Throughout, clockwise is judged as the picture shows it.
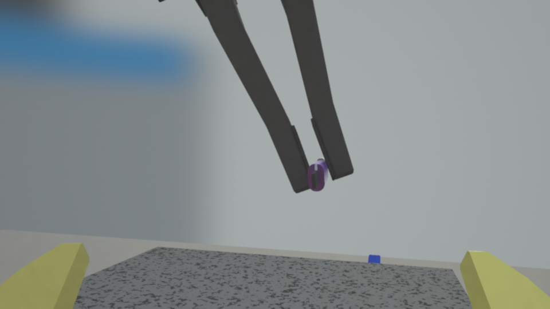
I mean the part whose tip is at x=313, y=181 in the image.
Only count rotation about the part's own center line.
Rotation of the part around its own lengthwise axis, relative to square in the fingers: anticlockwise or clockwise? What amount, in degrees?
clockwise, 16°
